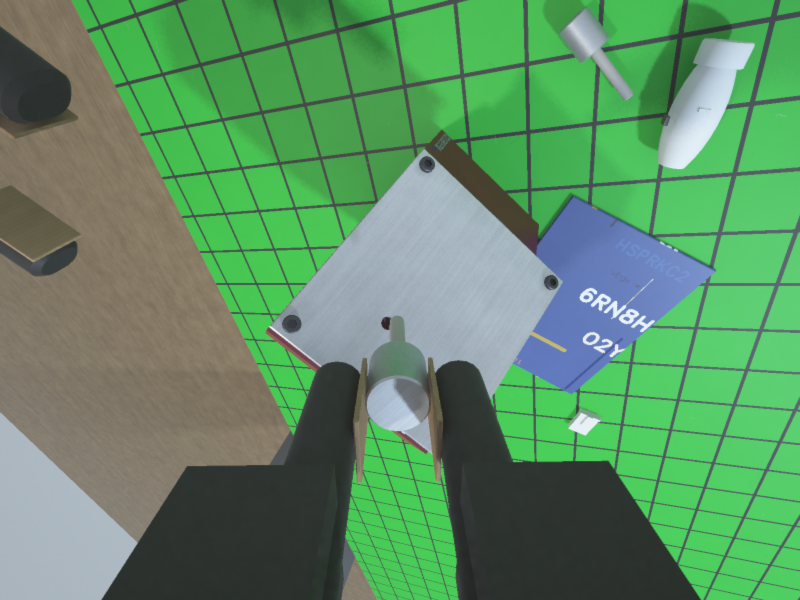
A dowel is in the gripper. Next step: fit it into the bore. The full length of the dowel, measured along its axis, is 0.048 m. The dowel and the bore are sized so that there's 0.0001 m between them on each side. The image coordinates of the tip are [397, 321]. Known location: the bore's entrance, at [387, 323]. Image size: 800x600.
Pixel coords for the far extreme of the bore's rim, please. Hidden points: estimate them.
[394, 321]
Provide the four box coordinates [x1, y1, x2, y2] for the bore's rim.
[381, 316, 394, 330]
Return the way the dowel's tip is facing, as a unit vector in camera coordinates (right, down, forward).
[-0.01, -0.36, 0.93]
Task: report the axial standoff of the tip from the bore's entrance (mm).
17.1
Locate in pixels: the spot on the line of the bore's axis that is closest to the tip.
[402, 320]
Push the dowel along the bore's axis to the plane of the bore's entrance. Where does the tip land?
[383, 324]
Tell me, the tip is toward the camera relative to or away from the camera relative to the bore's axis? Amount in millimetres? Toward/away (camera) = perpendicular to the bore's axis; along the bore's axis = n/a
1.9 mm toward
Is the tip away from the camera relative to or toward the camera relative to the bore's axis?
toward
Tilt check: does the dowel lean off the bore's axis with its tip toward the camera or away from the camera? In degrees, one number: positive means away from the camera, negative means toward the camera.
+24
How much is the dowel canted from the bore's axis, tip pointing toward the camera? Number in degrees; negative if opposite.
-24
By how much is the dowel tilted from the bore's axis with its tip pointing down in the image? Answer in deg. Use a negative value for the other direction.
-24
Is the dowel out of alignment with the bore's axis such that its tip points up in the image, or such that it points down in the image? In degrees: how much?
24° up
